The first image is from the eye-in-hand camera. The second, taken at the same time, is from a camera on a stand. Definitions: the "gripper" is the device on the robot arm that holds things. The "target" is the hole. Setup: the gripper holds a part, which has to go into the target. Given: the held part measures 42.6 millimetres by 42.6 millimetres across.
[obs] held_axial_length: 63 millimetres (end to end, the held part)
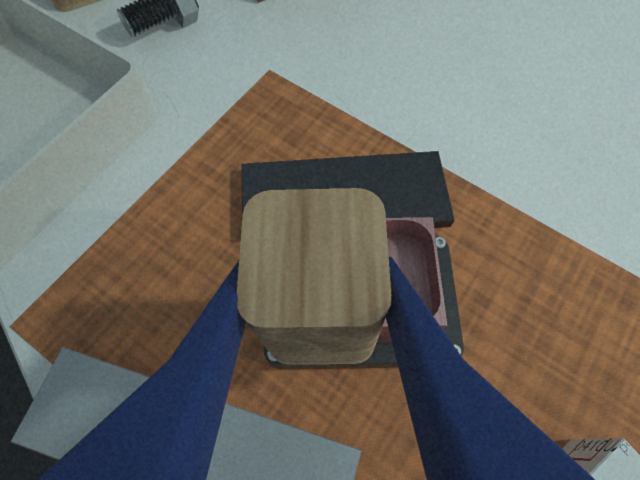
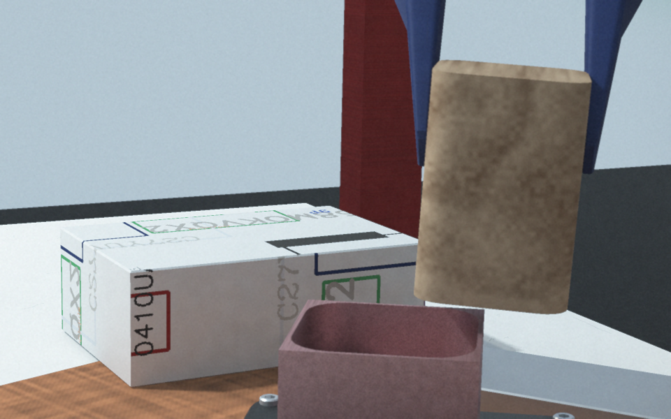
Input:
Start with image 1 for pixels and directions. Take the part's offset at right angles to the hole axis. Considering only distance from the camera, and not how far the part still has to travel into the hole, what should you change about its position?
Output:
Move it farther from the camera
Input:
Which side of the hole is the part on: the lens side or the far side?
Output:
the lens side
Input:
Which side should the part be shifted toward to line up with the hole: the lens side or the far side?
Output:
the far side
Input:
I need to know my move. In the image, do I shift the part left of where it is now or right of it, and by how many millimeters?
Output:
Right of it, 21.1 mm
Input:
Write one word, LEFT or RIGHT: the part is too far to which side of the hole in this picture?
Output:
LEFT
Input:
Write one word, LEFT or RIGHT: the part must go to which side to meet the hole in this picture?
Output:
RIGHT
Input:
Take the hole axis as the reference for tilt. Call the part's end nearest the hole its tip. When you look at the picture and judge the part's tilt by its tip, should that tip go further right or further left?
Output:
The tip should go further left.
